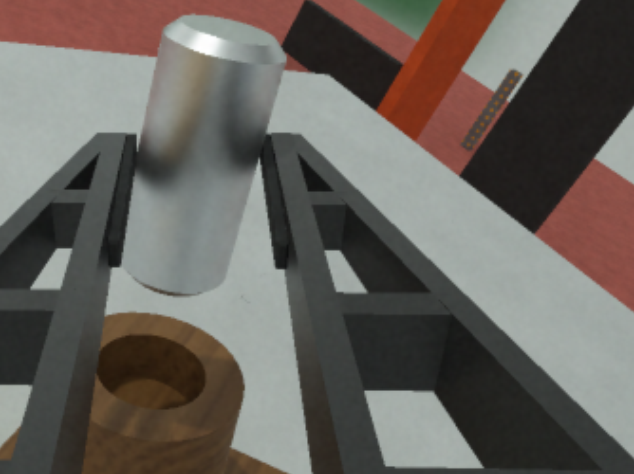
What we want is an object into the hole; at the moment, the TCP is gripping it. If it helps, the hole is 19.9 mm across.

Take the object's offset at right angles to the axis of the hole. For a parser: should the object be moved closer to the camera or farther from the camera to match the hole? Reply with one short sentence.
It should be moved farther from the camera.
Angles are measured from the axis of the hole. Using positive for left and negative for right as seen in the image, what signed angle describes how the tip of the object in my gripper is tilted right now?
2°
